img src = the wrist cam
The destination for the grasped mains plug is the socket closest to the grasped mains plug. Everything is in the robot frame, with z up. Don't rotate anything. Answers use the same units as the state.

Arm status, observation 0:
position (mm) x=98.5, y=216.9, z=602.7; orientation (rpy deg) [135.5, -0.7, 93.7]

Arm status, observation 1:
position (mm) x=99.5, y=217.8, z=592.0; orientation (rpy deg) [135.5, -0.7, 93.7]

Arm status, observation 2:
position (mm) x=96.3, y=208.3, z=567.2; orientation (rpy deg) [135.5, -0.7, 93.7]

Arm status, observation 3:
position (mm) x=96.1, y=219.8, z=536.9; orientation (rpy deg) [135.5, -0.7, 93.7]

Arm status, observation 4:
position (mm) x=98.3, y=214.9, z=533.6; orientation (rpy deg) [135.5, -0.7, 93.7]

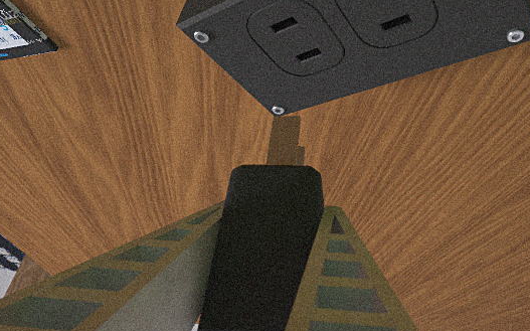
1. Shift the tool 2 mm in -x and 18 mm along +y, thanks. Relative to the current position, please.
x=-2.0, y=18.0, z=0.0

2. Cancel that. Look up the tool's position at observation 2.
x=96.3, y=208.3, z=567.2
